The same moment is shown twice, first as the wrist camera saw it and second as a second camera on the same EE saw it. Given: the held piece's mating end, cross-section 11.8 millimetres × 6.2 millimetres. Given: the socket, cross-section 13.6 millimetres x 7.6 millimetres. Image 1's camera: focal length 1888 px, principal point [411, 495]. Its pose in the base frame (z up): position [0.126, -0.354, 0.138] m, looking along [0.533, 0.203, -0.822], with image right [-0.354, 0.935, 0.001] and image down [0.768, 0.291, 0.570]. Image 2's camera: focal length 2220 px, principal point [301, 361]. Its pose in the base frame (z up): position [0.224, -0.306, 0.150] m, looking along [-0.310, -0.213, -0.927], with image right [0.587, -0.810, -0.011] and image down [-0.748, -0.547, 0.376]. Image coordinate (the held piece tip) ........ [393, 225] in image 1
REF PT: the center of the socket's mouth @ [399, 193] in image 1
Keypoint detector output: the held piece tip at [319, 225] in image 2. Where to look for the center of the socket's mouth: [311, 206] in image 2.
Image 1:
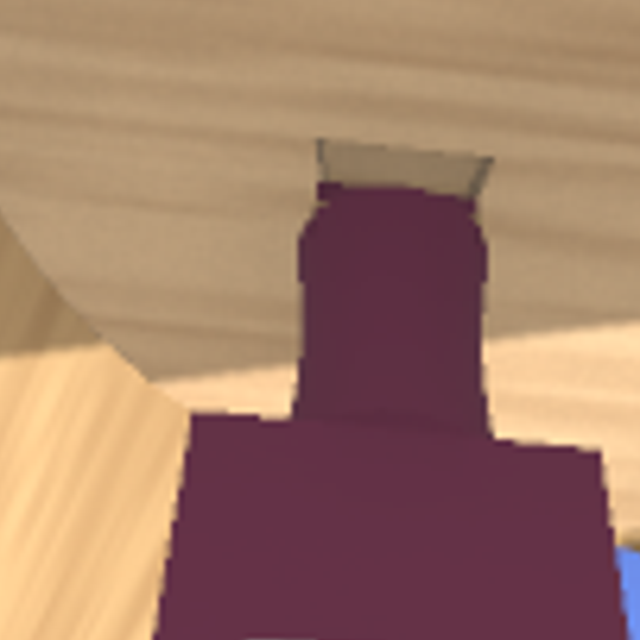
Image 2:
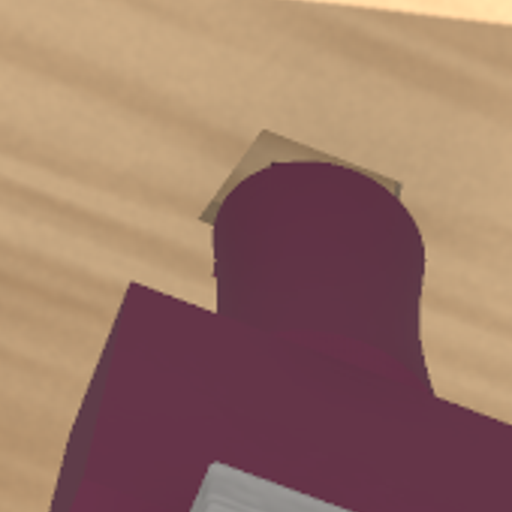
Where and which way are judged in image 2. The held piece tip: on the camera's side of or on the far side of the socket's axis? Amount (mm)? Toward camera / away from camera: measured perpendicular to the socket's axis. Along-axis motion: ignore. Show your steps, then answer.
Image 2: tip at [319, 225], socket at [311, 206]
Image 1: tip at [393, 225], socket at [399, 193]
Let g be the gap along the axis, d the offset away from image 2's camera, and s the offset to the right in image 2
s ≈ 0.5 mm
In image 2 it looks 1.2 mm out along the axis: 0.31 g + 0.95 d - 0.01 s = 1.2
In image 1 it looks 2.3 mm out along the axis: 0.43 g - 0.87 d + 0.24 s = 2.3
Solving: g = 4.6 mm, d = -0.2 mm
=> camera's side, 0.2 mm
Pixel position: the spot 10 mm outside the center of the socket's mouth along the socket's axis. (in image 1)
[399, 254]
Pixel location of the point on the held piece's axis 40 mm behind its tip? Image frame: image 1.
[388, 544]
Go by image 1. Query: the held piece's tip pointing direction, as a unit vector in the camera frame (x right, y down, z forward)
[0.00, -0.57, 0.82]
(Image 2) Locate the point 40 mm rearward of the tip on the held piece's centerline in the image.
[317, 482]
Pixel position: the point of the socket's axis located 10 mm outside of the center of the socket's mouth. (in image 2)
[310, 255]
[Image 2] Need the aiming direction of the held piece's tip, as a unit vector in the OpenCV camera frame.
[0.01, -0.37, 0.93]
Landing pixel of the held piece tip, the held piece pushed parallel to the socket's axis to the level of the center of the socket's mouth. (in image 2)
[319, 203]
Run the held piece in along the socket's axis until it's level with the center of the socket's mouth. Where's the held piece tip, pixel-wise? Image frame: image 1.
[393, 197]
